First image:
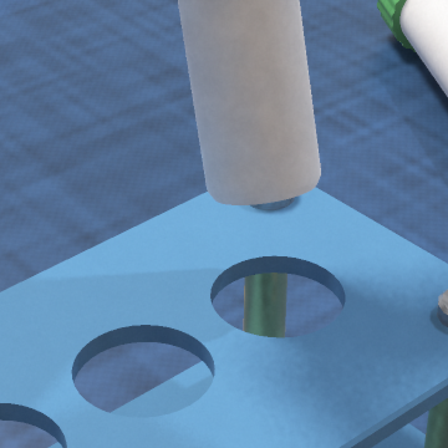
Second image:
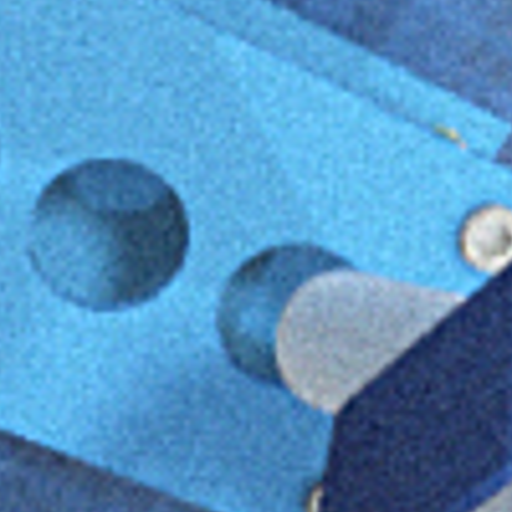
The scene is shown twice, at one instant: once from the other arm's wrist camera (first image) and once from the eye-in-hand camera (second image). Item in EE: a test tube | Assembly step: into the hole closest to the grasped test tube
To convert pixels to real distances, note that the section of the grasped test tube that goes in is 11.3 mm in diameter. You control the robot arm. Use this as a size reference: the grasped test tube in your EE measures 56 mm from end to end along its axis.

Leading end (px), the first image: [265, 190]
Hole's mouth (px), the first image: [277, 295]
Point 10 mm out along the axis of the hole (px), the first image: [280, 212]
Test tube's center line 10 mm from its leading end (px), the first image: [251, 89]
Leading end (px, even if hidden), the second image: [338, 339]
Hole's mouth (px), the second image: [294, 317]
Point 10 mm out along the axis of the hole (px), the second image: [307, 366]
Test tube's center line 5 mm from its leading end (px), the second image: [363, 348]
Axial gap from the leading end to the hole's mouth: 10 mm
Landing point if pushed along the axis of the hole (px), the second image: [322, 289]
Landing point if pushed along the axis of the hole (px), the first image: [262, 276]
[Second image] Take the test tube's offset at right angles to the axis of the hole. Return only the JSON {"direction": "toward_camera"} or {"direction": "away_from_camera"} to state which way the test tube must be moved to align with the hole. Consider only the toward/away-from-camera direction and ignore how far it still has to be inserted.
{"direction": "away_from_camera"}
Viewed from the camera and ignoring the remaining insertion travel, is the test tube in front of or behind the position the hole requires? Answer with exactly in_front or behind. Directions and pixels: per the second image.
in_front
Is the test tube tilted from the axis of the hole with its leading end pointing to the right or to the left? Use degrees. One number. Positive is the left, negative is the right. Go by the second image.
+18
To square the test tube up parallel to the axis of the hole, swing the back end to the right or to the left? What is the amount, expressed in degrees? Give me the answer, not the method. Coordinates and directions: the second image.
18 deg left
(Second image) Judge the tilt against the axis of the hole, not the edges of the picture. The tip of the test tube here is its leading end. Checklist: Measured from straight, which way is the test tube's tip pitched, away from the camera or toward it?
The tip is pitched 11° away from the camera.
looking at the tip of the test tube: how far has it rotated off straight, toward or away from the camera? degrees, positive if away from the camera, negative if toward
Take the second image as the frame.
+11°
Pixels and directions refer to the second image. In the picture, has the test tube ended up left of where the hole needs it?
No
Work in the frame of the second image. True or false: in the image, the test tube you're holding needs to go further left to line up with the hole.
True
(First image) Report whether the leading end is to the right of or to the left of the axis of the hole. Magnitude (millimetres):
2 mm left
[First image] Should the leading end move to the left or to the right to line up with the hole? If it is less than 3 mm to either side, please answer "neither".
neither
